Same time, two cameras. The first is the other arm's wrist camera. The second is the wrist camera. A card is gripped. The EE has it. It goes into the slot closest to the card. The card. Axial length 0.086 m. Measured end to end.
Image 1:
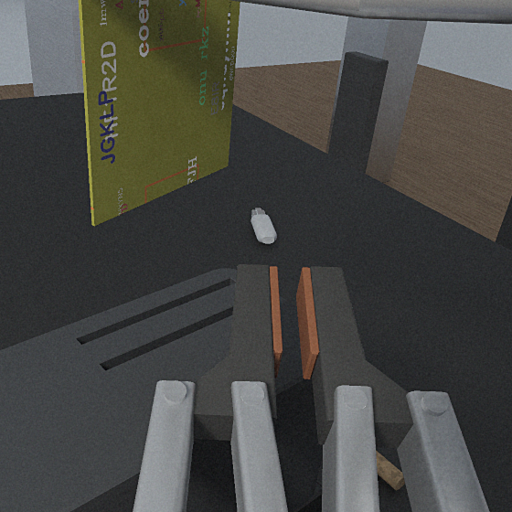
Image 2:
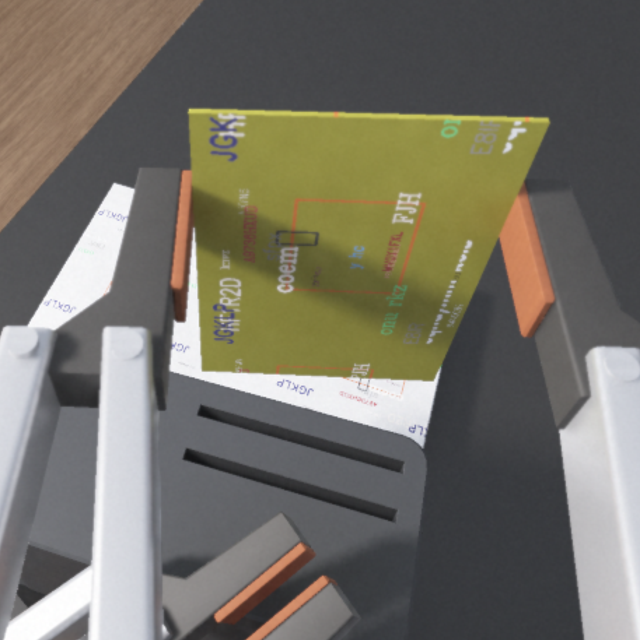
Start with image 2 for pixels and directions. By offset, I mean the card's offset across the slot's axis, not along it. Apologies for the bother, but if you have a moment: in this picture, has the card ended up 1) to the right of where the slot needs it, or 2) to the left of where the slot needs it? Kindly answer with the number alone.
1
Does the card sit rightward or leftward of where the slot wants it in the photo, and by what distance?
Rightward, 1 mm
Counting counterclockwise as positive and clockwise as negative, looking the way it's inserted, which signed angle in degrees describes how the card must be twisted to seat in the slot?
-14°
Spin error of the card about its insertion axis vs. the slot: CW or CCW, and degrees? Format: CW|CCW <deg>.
CCW 14
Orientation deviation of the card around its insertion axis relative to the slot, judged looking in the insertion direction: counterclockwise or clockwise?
counterclockwise
